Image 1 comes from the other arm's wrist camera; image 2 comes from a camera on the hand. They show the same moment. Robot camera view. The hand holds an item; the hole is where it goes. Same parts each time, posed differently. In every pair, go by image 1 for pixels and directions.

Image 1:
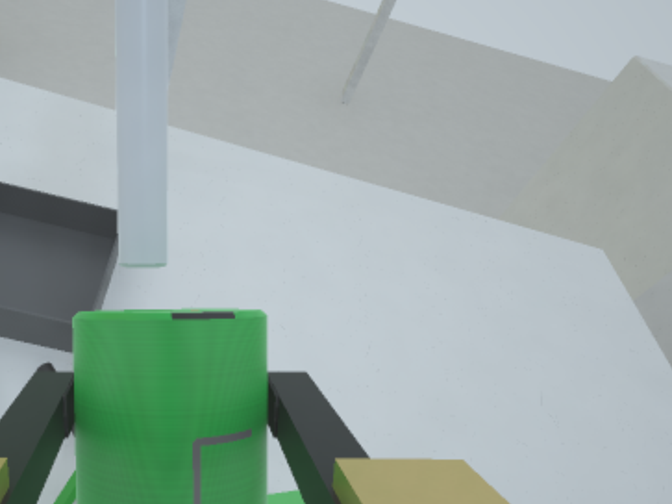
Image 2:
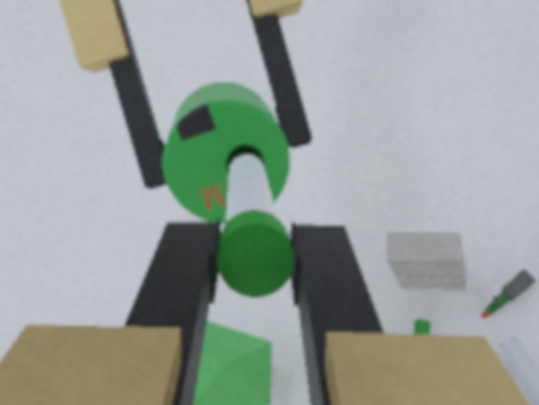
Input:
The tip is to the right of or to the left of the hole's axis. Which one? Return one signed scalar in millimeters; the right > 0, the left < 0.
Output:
0.1
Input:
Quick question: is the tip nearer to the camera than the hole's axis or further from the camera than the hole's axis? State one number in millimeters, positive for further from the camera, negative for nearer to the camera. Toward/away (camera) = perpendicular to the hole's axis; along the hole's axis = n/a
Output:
0.2
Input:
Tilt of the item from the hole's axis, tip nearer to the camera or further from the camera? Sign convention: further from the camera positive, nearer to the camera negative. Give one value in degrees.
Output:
6
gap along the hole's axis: 11.7 mm

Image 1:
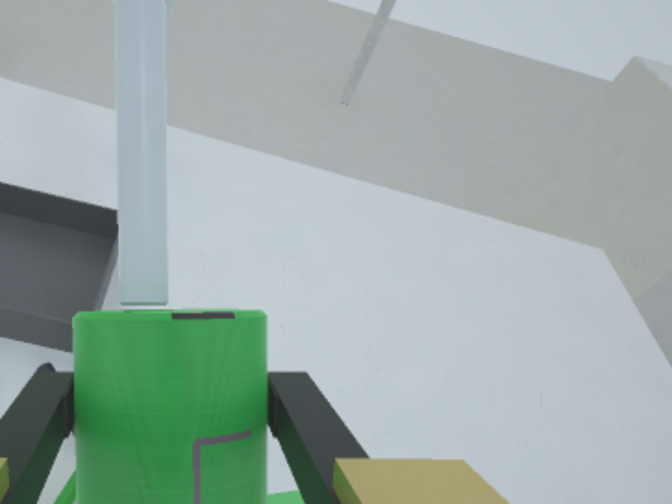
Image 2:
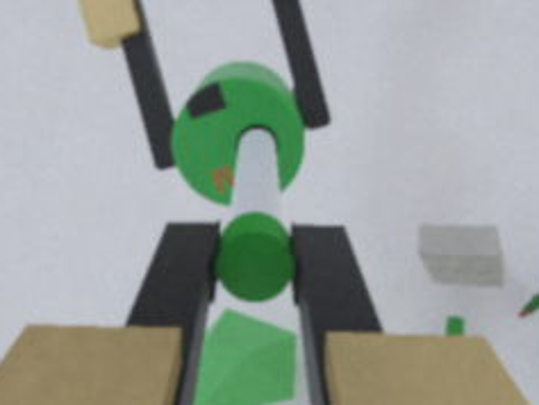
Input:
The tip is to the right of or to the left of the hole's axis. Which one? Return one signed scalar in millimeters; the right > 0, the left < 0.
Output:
0.1
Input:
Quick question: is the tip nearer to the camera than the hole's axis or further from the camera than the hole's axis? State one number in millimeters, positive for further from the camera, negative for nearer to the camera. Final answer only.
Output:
0.1
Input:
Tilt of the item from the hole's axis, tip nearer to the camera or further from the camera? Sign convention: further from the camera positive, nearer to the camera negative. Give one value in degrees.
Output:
0
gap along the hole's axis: 1.4 mm
